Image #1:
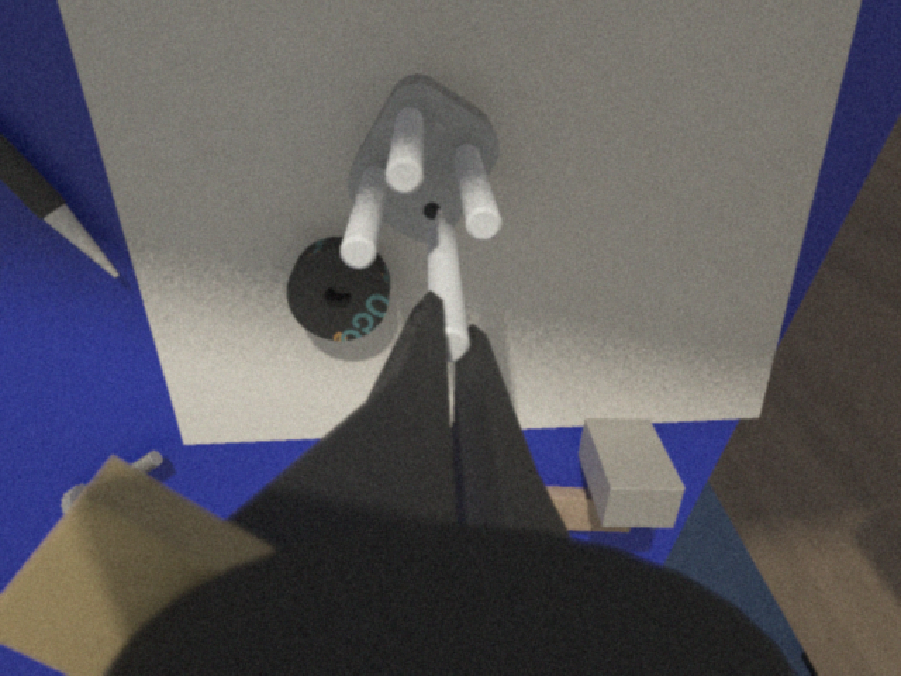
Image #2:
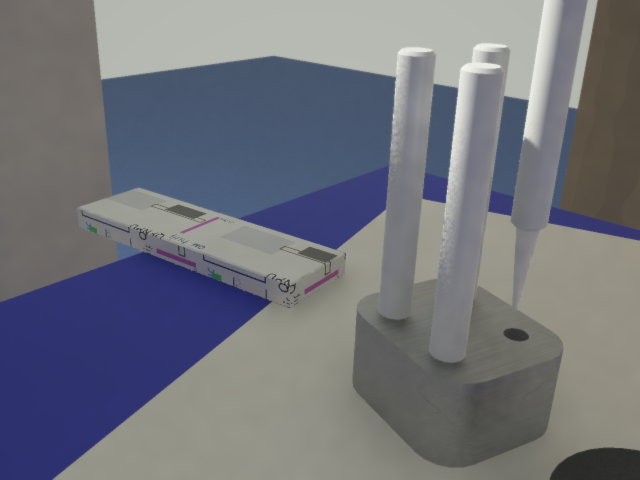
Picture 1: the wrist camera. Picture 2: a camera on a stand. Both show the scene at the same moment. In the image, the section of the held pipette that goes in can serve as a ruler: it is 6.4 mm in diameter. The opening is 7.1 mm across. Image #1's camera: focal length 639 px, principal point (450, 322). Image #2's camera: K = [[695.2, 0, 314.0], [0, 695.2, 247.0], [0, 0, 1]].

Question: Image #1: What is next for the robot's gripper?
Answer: Shift the held pipette 2.9 mm left and 2.0 mm away from the camera. Then slide it straight in.

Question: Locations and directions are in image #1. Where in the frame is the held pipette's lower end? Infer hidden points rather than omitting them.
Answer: (439, 210)

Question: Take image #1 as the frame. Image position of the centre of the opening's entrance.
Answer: (431, 210)

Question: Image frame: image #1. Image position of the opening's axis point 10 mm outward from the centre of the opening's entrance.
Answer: (432, 219)

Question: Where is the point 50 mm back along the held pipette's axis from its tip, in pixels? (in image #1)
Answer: (443, 262)

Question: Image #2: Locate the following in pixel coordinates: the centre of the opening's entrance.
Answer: (516, 334)

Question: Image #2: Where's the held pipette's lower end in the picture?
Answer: (514, 310)

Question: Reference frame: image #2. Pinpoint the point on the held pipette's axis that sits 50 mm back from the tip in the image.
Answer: (542, 138)

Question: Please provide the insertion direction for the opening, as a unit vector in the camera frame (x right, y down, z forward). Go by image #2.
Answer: [-0.03, 0.91, 0.41]

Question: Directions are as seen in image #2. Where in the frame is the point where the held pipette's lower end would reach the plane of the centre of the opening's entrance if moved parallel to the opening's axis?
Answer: (511, 328)

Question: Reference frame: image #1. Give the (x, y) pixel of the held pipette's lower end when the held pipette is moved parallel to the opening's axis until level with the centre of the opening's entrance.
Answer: (439, 205)
